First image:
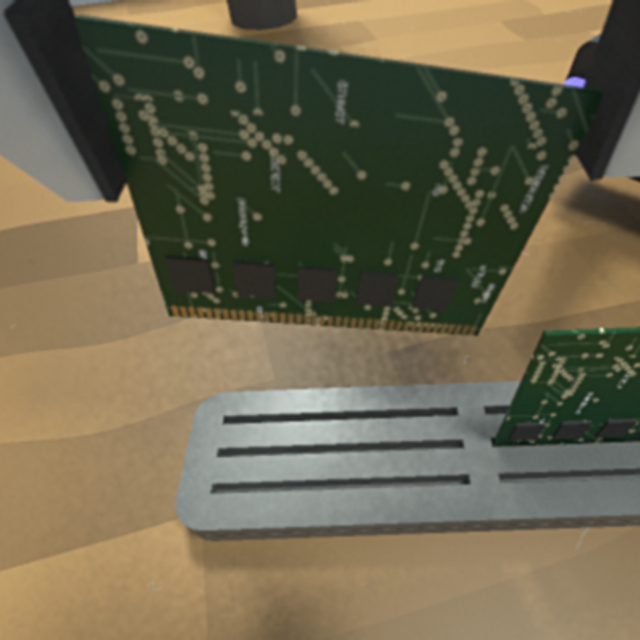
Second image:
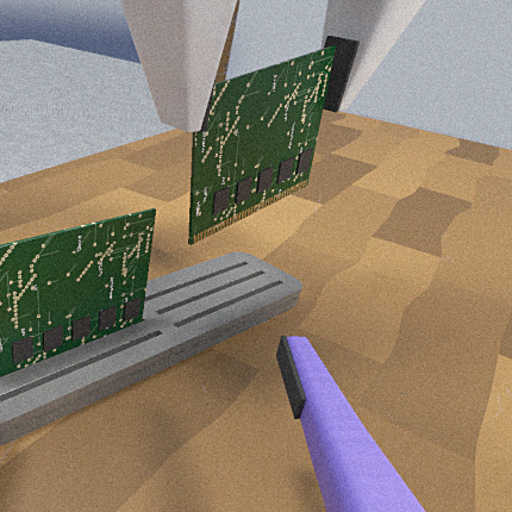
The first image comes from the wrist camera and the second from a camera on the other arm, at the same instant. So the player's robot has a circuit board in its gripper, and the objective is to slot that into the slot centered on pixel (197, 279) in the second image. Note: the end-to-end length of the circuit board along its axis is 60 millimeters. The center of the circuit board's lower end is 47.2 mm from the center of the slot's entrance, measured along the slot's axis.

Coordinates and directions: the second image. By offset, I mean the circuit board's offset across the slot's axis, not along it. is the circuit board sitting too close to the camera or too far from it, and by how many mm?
too close to the camera, 15.0 mm
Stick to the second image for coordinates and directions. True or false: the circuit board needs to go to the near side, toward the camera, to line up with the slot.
False
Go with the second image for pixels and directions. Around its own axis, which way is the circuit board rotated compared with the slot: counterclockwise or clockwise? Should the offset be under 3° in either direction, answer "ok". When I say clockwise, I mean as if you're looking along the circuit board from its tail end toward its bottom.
ok
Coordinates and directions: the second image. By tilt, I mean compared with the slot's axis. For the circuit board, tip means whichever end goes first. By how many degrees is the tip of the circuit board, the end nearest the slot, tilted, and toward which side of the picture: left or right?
6.2° to the right
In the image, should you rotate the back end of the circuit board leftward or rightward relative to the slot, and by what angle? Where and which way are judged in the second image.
Rightward, 6.2°
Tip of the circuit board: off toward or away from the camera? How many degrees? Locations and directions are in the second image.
Away, 6.9°
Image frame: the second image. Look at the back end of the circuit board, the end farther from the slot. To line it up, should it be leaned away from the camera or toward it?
Away
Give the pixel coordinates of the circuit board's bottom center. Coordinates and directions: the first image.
[330, 324]
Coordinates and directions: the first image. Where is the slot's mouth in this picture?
[340, 483]
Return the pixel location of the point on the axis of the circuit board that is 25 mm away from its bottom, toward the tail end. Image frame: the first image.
[339, 247]
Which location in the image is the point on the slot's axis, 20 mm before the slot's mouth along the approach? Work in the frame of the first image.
[335, 455]
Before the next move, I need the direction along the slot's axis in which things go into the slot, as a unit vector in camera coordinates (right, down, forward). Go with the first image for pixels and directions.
[0.03, 0.57, 0.82]
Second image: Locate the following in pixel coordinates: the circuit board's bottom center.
[252, 212]
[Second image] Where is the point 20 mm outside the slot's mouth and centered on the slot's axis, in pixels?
[204, 246]
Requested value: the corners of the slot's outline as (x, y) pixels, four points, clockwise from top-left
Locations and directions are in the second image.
[138, 299], [244, 261], [248, 263], [142, 302]
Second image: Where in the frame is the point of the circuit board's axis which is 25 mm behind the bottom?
[259, 158]
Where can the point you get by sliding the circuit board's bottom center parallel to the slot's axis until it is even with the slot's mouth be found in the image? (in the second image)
[230, 300]
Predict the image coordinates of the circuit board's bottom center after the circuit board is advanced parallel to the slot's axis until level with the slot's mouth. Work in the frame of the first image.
[341, 417]
